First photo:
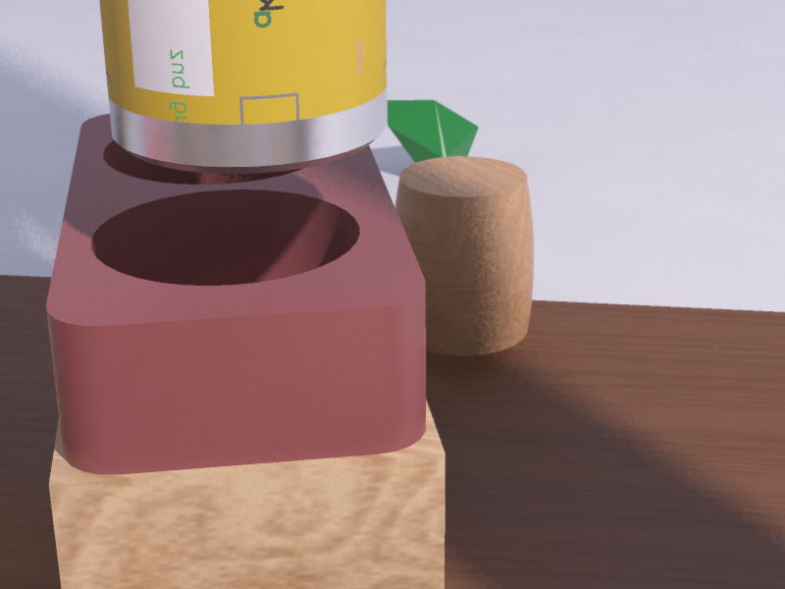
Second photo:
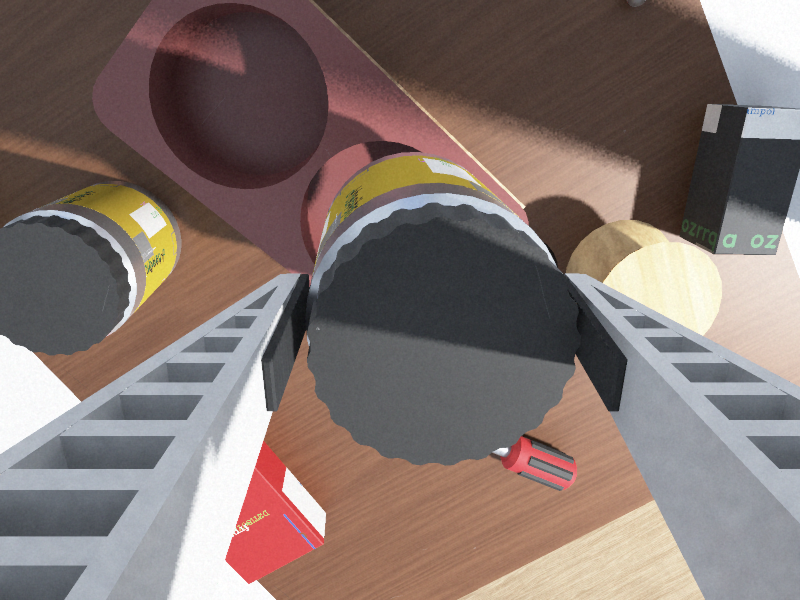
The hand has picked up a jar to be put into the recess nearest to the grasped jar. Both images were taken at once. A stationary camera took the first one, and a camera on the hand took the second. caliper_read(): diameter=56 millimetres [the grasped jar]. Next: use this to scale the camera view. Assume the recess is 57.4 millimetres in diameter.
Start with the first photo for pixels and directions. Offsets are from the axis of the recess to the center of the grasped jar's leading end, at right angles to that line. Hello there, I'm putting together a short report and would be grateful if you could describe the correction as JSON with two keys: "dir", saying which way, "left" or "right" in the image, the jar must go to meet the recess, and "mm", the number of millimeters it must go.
{"dir": "left", "mm": 6.2}
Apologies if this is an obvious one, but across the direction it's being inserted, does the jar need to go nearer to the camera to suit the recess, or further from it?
further
